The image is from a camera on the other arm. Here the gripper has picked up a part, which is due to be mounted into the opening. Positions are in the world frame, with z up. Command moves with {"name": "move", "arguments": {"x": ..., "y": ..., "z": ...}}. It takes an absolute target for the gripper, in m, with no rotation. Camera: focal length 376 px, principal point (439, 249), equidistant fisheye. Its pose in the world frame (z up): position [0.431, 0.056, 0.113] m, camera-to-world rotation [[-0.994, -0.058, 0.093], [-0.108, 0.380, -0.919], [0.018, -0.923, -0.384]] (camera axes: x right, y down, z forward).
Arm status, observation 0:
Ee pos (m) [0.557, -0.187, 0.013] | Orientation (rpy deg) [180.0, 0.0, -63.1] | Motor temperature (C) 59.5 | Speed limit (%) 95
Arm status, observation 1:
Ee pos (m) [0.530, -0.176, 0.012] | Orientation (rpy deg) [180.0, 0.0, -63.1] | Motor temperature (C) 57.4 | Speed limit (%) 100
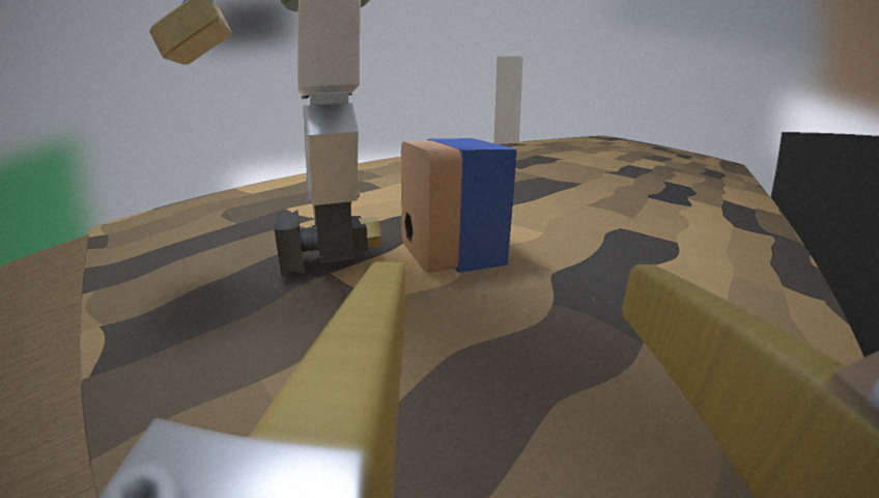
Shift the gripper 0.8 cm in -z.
{"name": "move", "arguments": {"x": 0.530, "y": -0.176, "z": 0.004}}
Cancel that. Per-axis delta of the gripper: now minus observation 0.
[-0.027, 0.011, -0.001]
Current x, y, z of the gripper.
[0.530, -0.176, 0.012]
